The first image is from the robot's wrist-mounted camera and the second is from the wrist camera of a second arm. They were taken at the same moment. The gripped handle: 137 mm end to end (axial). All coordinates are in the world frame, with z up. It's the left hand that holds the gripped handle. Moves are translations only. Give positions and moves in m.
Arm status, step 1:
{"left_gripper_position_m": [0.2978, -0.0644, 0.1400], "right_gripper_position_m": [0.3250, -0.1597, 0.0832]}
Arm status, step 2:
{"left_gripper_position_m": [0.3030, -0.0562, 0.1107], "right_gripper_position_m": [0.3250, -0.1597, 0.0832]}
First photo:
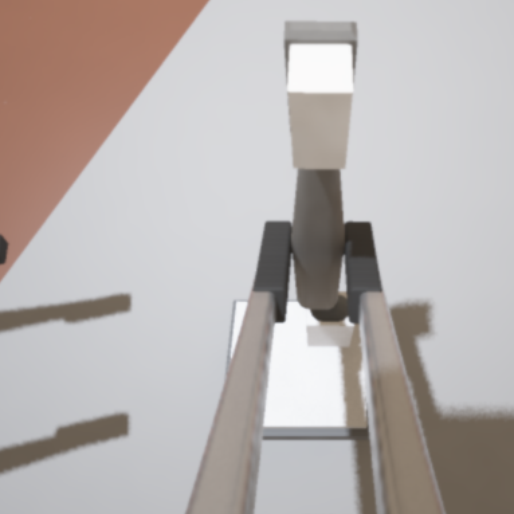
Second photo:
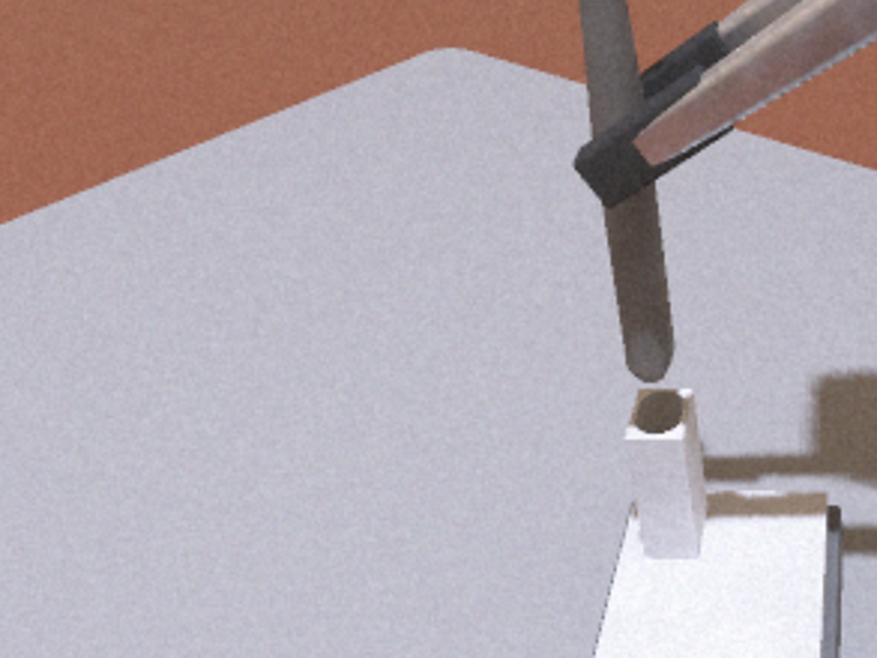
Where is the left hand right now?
[0.3030, -0.0562, 0.1107]
